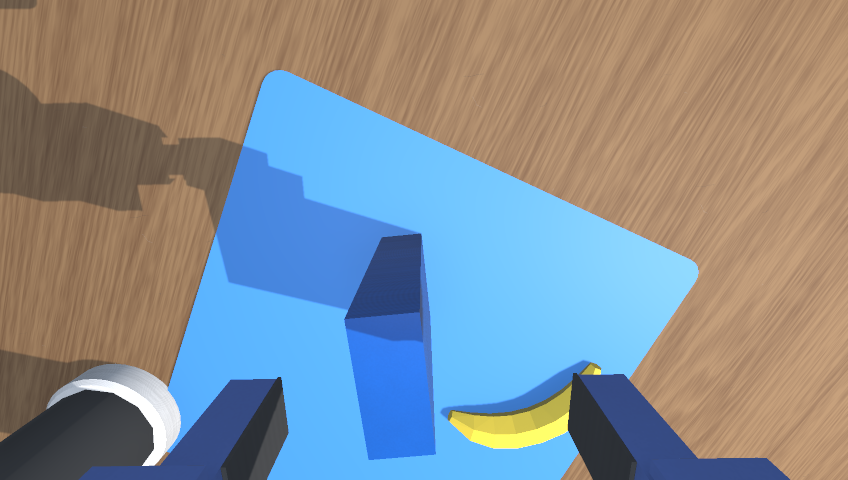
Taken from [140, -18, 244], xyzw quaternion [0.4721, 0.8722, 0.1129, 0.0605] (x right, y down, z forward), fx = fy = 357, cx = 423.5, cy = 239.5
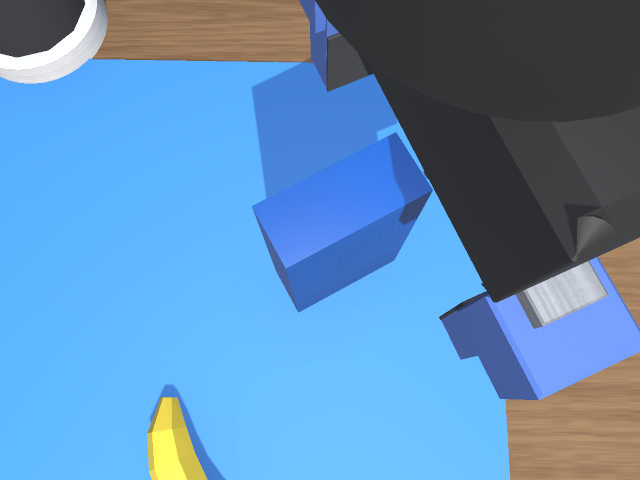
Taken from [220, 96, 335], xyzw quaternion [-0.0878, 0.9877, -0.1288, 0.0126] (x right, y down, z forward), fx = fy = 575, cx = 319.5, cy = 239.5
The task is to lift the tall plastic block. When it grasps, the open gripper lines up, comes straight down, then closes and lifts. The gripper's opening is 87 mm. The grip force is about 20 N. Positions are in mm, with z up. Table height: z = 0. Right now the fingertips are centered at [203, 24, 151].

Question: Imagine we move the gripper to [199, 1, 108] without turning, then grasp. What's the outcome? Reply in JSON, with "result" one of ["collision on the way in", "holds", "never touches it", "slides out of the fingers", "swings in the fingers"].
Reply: {"result": "holds"}
